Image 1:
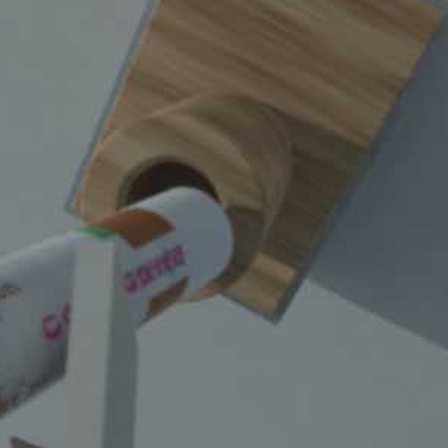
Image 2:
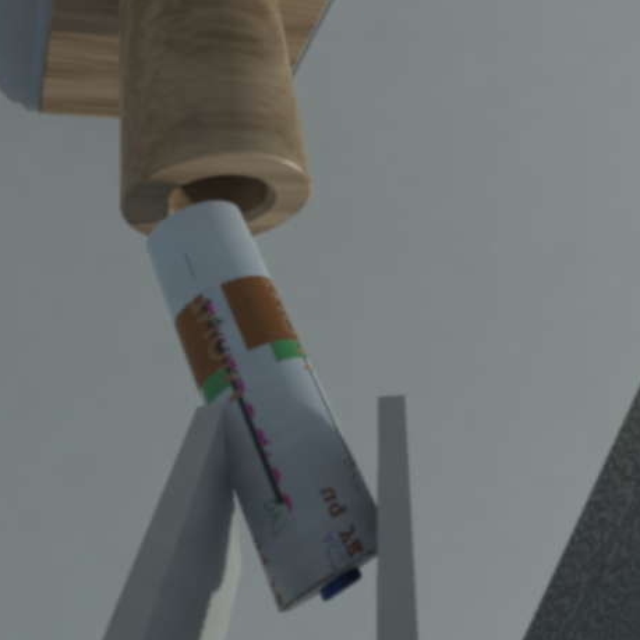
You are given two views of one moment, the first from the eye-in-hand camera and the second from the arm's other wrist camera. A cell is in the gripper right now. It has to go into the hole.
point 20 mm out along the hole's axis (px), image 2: [231, 327]
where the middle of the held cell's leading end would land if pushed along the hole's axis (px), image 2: [191, 203]
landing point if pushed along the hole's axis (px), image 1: [196, 228]

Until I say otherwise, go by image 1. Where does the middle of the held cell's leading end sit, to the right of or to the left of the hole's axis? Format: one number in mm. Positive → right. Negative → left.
3.9

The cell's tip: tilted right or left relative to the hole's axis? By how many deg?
16° right

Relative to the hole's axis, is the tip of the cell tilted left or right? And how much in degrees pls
16° right
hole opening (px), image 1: [171, 213]
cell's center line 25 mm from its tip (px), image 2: [256, 379]

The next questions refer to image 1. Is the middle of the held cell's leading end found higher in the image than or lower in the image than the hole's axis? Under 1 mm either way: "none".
lower
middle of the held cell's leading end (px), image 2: [193, 228]
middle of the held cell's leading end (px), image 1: [190, 235]
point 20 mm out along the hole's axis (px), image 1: [134, 248]
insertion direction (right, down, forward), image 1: [0.18, -0.36, 0.91]
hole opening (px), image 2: [220, 203]
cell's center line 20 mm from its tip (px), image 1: [115, 275]
